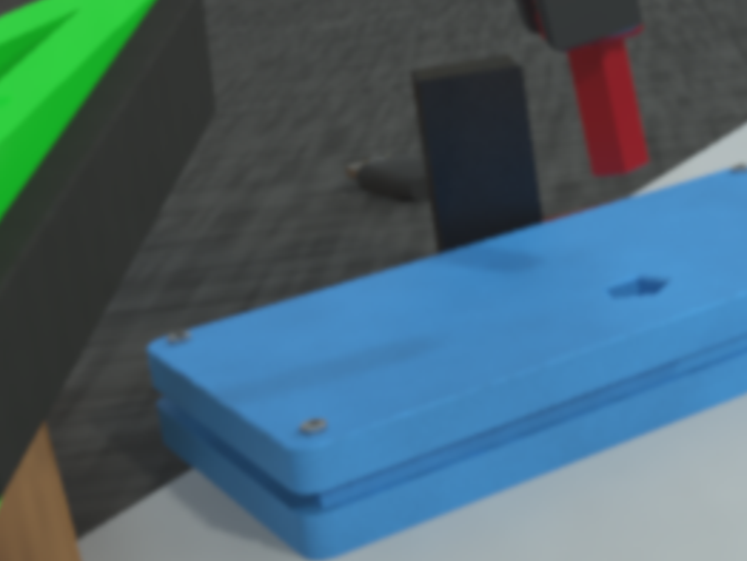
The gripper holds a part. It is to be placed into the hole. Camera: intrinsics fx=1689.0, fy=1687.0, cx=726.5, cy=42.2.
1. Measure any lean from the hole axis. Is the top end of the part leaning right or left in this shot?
Left.
